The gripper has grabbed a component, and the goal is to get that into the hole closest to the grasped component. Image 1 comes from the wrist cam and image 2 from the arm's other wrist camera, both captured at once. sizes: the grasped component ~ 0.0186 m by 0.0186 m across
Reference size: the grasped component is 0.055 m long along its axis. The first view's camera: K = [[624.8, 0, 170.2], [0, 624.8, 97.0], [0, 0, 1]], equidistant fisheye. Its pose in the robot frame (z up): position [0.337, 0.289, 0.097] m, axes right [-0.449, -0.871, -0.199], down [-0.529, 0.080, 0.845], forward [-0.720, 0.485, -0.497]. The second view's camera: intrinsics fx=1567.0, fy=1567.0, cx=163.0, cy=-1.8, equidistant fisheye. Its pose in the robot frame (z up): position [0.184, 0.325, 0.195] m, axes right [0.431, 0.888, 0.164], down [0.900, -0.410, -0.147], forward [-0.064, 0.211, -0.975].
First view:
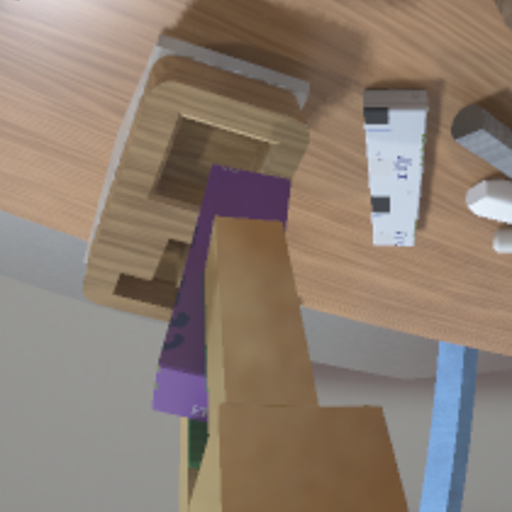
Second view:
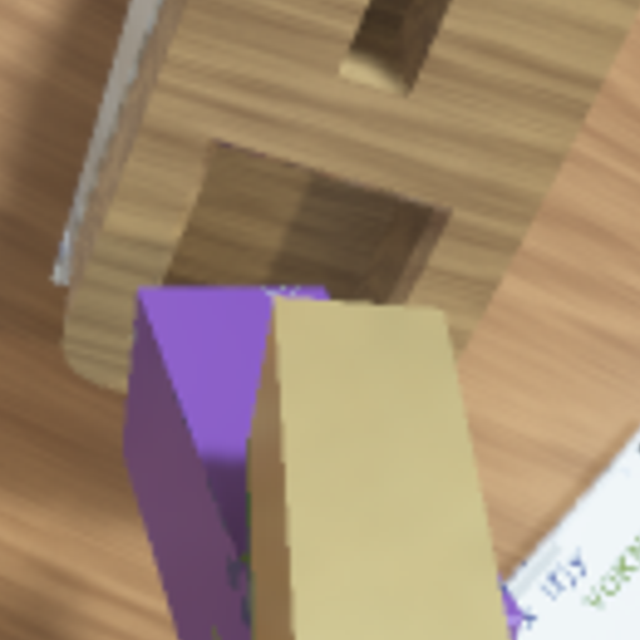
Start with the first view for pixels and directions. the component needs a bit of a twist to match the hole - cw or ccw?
cw
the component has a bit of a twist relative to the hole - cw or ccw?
ccw
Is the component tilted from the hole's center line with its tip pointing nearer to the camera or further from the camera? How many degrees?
8° nearer
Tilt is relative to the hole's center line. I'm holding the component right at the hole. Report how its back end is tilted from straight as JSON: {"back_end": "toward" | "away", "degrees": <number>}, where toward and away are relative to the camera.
{"back_end": "away", "degrees": 8}
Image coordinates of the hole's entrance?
(212, 172)
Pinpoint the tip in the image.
(245, 198)
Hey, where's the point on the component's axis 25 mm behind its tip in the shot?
(230, 279)
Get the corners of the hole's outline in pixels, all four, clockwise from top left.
(183, 119), (273, 146), (239, 219), (153, 196)
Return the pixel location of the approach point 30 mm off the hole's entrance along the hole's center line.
(217, 244)
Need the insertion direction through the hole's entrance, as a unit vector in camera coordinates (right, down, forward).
[0.02, -0.43, 0.90]
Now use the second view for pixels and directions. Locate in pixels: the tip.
(220, 368)
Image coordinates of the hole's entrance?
(287, 275)
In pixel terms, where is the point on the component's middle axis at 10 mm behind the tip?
(242, 418)
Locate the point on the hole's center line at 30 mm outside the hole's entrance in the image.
(302, 464)
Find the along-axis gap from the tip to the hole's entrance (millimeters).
14.2
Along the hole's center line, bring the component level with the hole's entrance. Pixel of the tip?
(219, 285)
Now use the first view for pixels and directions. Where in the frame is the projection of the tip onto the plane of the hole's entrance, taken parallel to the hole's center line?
(241, 167)
